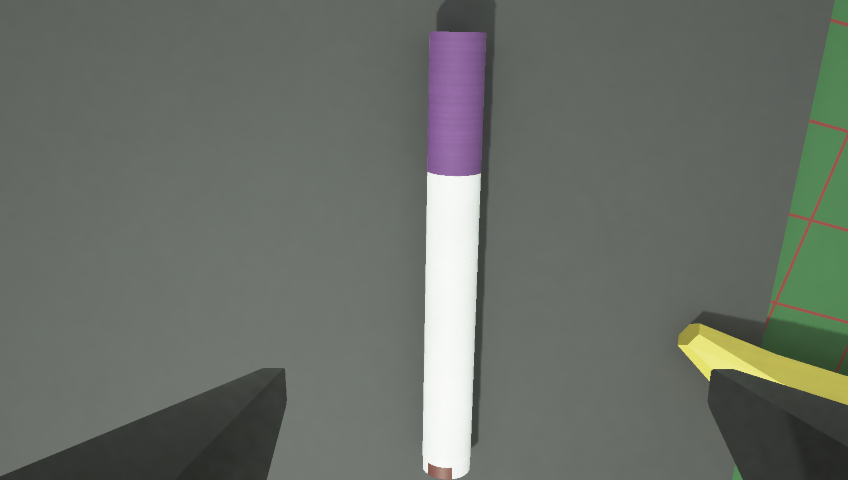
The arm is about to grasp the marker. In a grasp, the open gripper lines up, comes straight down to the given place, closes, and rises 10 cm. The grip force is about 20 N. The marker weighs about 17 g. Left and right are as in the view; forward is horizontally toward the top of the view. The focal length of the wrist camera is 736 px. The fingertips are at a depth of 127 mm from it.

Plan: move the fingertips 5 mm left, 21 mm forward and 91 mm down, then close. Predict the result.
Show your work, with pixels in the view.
Open fingertips: [327, 170] and [584, 170]
Their height above the table: 19 mm
Way in: clear.
Between the pads: nothing. They close 2 mm short of it.
Answer: The fingers miss it, and close on air.

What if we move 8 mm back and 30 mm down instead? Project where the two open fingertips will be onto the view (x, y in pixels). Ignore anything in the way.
[315, 355] and [655, 355]
